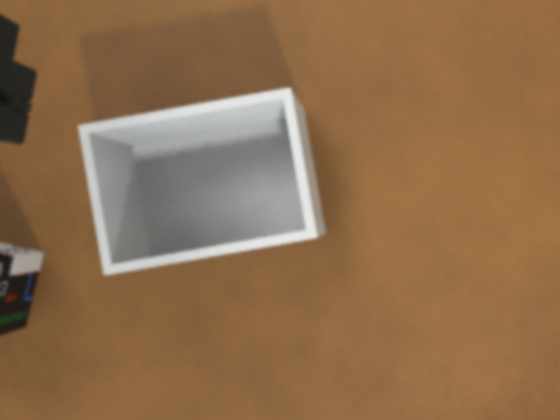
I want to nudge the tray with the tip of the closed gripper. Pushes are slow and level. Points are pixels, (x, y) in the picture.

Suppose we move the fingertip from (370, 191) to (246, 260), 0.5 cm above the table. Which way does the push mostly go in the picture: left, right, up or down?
left

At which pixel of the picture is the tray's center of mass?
(215, 184)

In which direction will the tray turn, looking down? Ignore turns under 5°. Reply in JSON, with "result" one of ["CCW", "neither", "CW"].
{"result": "CW"}
